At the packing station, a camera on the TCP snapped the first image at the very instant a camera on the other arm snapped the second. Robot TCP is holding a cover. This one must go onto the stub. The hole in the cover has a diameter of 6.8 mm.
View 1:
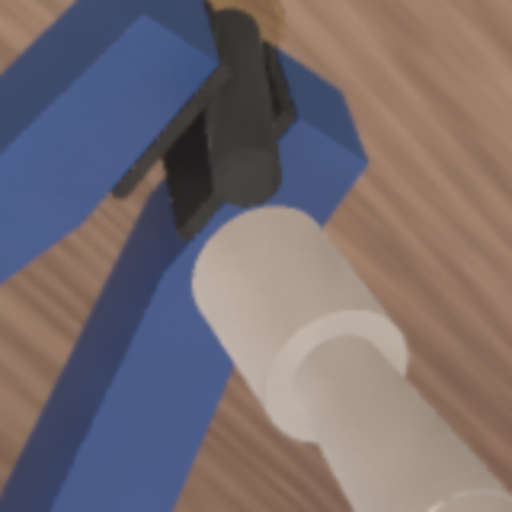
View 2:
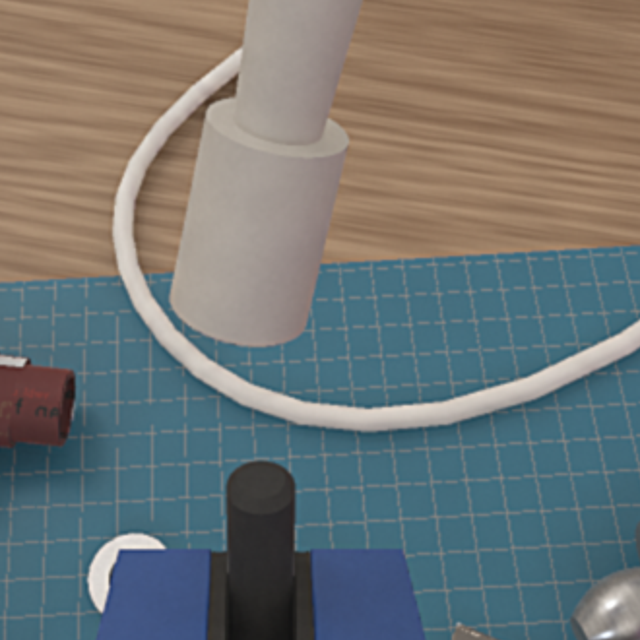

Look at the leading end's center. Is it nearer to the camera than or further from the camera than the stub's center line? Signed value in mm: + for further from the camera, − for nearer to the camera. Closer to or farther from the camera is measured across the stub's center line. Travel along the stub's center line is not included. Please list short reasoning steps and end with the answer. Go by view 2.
View 2: leading end at (237, 310), stub at (260, 479)
View 1: leading end at (259, 267), stub at (248, 183)
Let g be the gap along the axis, d the offset away from view 2's camera, and s the offset to the right in view 2
s ≈ -2.0 mm
In view 2 it looks 13.7 mm out along the axis: 0.68 g + 0.73 d + 0.01 s = 13.7
In view 1 it looks 7.1 mm out along the axis: 0.53 g - 0.6 d + 0.6 s = 7.1
Solving: g = 18.0 mm, d = 2.0 mm
Final answer: 2.0
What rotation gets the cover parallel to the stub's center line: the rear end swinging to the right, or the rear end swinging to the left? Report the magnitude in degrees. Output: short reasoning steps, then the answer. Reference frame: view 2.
Leading end at (237, 310)
20 mm back along its center line: (284, 95)
If it were straight, that would be at (235, 113)
The difference has a component of 49.2 px to the right
At about 12.56 px/mm, that's 49.2 / 12.56 = 3.9 mm
Its rear end leans asin(3.9 / 20) = 11° that way, so its leading end points to the left
Final answer: 11° left
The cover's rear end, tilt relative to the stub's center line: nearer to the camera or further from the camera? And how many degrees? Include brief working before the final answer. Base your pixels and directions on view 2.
If it were straight, the cover would be seen about 49° from end-on
It's seen about 61° from end-on
Its rear end leans 61 - 49 = 12° further from the camera, so its leading end points nearer to the camera
Final answer: 12° further
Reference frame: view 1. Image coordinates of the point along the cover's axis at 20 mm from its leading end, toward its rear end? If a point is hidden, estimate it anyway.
(350, 395)
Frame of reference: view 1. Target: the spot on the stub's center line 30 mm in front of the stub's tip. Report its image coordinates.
(274, 381)
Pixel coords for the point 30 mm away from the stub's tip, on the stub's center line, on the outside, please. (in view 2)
(260, 210)
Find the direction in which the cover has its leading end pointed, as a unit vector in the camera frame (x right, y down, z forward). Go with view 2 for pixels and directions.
[-0.19, 0.93, 0.30]
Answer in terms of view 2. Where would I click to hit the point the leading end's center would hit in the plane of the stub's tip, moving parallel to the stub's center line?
(239, 462)
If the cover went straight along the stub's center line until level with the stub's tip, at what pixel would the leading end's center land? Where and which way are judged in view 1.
(245, 157)
